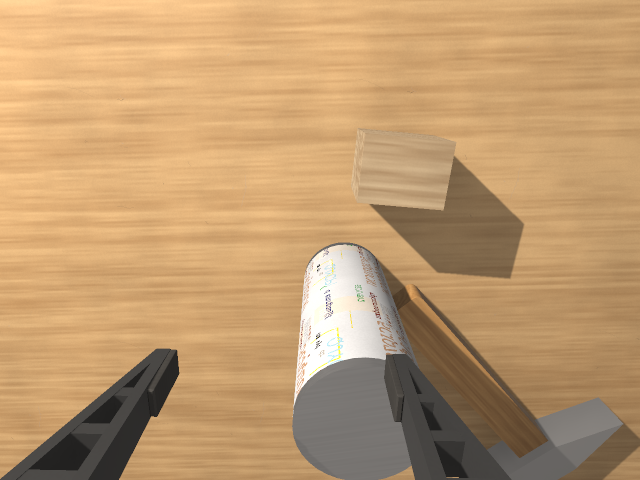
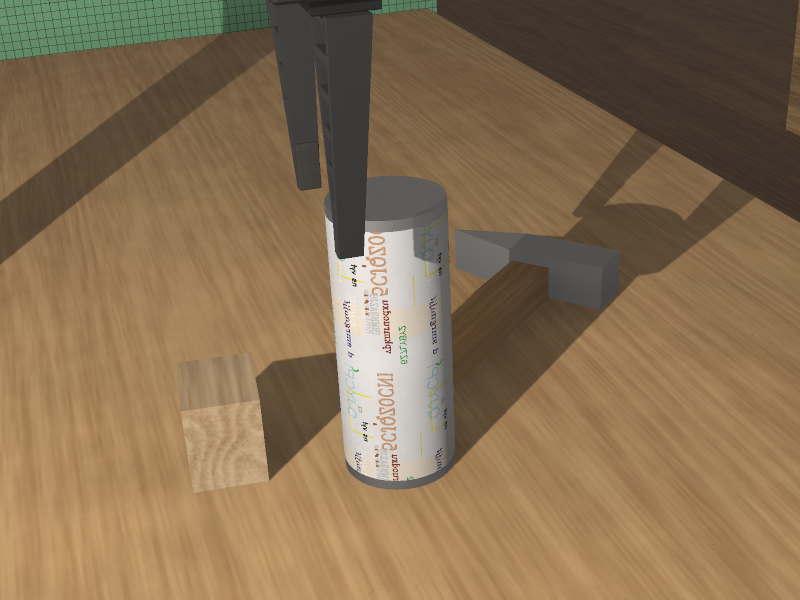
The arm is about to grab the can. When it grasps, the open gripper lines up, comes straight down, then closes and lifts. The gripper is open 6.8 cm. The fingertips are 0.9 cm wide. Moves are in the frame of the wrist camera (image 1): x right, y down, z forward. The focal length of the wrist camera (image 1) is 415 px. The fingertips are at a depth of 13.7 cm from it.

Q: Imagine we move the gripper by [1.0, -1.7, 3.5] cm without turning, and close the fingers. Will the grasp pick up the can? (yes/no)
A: no

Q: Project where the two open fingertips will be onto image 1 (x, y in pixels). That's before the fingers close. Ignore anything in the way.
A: [231, 294] and [395, 298]

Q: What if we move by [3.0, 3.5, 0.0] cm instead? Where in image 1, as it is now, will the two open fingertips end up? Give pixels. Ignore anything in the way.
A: [271, 467] and [476, 471]

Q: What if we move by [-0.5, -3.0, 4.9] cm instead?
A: [204, 262] and [357, 266]
